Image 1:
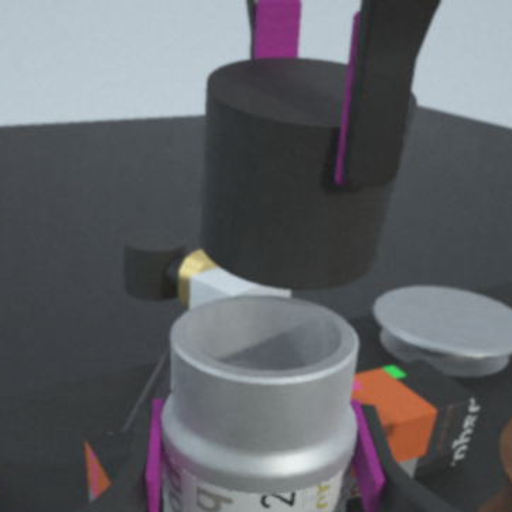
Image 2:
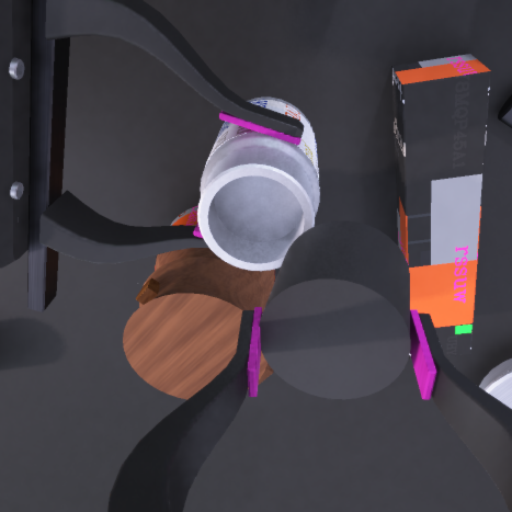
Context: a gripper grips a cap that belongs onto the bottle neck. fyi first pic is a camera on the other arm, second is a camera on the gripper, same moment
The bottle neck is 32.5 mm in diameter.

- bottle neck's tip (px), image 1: (263, 331)
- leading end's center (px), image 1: (287, 242)
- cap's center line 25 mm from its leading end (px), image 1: (306, 116)
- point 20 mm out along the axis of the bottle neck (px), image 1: (271, 217)
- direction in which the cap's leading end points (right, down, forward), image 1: [-0.06, 0.74, 0.67]
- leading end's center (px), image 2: (344, 278)
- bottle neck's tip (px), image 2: (256, 222)
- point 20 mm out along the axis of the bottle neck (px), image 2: (250, 258)
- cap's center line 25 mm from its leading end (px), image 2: (334, 331)
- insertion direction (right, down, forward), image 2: [0.00, -0.58, 0.81]
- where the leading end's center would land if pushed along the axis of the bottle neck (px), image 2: (343, 268)
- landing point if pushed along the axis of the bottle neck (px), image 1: (285, 269)
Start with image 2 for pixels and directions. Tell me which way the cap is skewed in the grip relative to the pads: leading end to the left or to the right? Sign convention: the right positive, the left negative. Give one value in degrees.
10
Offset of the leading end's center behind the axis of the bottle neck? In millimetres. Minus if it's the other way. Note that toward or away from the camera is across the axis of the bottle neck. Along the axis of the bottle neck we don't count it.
15
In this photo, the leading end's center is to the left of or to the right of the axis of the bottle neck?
right
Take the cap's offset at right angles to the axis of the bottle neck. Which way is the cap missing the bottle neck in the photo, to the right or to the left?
It's missing it to the right.
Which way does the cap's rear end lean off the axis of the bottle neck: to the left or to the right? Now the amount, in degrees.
left, 10°
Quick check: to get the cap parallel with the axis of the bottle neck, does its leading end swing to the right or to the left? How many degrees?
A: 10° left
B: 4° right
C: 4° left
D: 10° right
A
